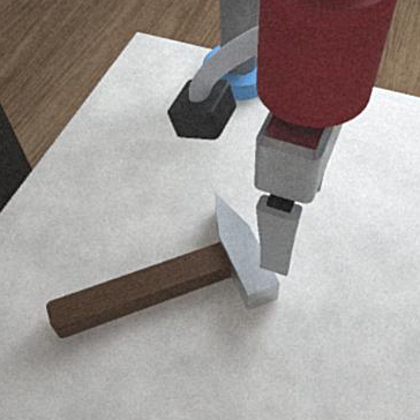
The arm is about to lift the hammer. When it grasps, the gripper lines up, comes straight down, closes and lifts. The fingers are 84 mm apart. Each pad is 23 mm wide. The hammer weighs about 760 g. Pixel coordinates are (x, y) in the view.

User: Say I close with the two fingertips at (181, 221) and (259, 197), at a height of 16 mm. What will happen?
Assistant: It swings in the fingers, since they grip too far from its center of mass.
